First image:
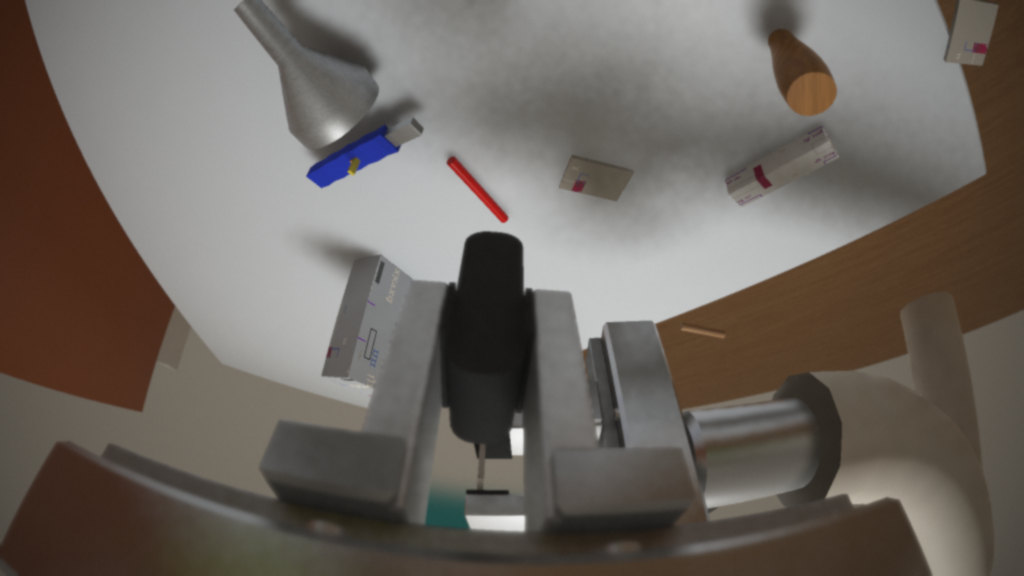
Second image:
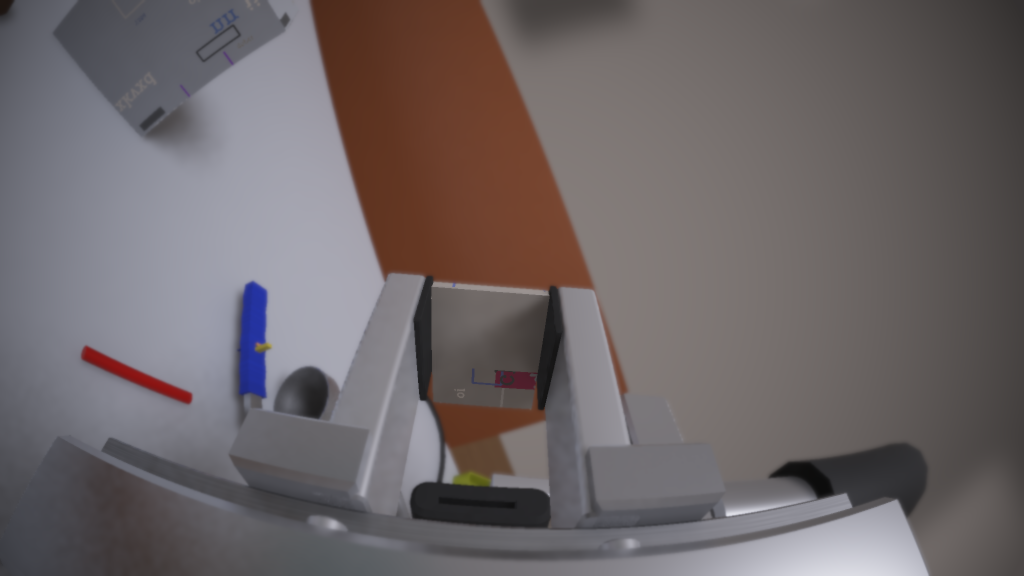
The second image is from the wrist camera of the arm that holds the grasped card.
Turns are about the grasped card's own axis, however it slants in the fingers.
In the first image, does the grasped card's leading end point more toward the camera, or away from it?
toward

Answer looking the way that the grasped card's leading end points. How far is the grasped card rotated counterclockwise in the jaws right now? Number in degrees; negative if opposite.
0

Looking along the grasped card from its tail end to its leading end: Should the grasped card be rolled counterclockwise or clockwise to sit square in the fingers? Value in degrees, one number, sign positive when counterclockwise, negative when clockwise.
0
